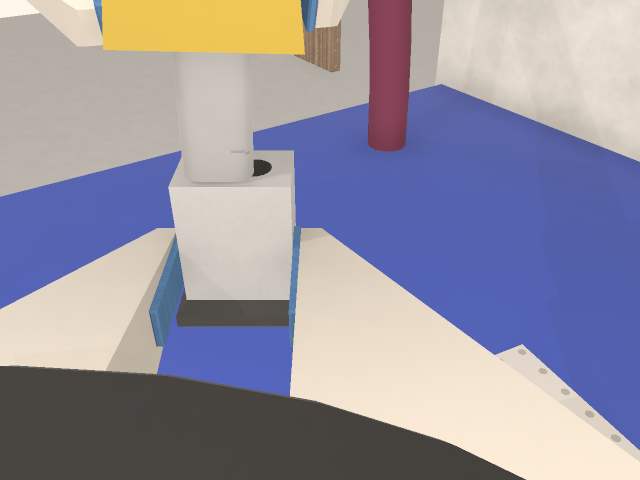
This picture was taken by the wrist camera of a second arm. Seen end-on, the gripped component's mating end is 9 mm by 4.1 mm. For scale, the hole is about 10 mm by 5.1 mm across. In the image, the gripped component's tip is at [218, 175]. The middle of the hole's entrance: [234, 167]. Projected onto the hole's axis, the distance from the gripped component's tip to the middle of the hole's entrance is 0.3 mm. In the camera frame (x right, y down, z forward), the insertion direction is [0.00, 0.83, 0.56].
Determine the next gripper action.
Swing the gripped component's tail end 3° left, pivoting on its tip. Turn it 4° clockwise, as seen from its tail end. Shift the gripped component 2.1 mm right and 2.4 mm to the far side. Then slide it straight in.
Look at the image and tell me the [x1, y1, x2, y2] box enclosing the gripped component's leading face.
[185, 168, 251, 182]
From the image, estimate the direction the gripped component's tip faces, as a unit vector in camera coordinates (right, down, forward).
[-0.04, 0.84, 0.54]
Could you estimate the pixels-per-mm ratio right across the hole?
7.6
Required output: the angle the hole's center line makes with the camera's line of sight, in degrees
63°
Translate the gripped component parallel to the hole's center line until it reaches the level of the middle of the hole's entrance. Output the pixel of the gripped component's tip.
[219, 177]
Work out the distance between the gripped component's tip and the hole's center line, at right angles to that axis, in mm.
3.2 mm
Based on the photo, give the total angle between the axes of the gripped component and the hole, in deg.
3°
